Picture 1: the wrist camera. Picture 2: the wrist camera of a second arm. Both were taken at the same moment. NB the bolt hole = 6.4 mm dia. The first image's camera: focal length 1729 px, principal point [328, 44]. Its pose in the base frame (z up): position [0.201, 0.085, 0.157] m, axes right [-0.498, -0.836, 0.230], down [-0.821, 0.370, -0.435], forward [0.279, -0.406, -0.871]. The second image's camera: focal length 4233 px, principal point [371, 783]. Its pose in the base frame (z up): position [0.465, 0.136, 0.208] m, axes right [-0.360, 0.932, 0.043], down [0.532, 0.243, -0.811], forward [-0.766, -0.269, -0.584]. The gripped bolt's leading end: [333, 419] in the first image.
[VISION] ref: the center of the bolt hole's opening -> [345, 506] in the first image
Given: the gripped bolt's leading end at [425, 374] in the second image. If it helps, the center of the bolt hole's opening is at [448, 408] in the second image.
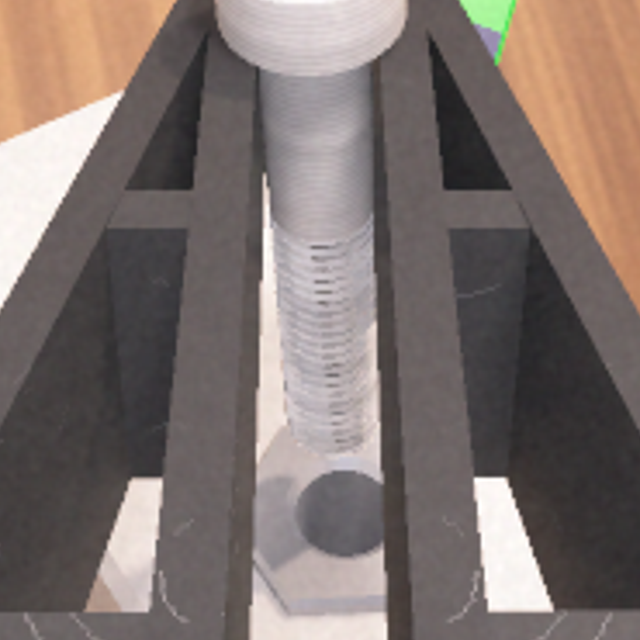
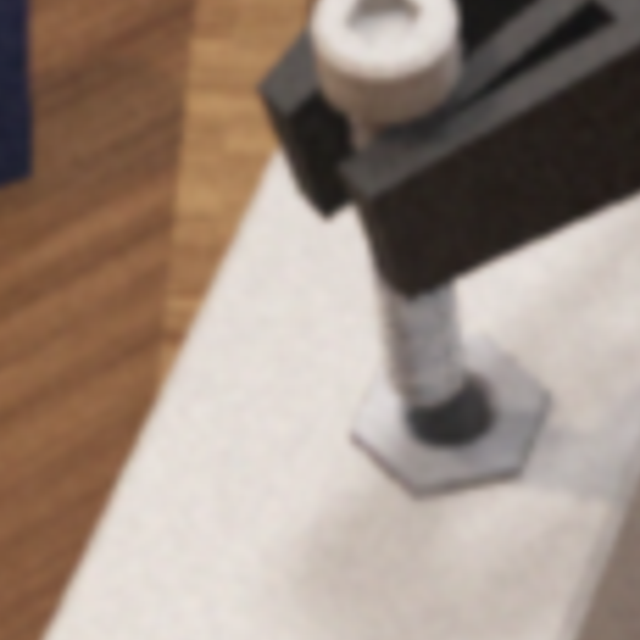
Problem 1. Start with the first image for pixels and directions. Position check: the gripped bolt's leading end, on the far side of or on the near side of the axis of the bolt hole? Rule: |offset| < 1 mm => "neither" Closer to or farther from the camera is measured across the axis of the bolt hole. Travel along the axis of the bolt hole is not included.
Far side
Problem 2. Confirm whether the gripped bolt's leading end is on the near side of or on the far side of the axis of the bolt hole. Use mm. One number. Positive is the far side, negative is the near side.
2
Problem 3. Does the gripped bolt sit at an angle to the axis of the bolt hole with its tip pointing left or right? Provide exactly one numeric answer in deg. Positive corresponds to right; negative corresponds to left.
2
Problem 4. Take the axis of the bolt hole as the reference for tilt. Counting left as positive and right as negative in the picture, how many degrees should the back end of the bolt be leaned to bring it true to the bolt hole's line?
-2°
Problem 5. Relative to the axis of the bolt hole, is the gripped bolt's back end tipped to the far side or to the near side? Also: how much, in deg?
Near side, 1°
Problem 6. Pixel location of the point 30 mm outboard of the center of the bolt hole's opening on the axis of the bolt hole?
[350, 190]
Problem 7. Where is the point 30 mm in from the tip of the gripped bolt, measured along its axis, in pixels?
[315, 76]
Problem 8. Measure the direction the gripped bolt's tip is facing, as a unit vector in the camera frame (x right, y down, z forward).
[0.03, 0.73, 0.69]
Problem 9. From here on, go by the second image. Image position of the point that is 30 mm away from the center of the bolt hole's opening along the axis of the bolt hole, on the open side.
[407, 148]
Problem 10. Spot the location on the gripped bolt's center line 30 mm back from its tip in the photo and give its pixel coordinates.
[394, 111]
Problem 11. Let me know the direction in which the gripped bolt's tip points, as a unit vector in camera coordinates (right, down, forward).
[0.08, 0.50, 0.86]
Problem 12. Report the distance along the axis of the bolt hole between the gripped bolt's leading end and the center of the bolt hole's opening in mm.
7 mm
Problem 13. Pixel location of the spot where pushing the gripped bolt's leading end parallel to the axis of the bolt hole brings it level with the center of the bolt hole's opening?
[434, 429]
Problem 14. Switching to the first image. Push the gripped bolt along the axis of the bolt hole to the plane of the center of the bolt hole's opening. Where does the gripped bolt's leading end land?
[333, 480]
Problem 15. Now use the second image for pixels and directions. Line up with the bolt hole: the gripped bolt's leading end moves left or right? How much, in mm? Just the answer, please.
Right, 1 mm
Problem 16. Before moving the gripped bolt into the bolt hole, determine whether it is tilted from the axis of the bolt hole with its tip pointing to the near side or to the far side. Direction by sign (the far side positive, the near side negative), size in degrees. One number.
1
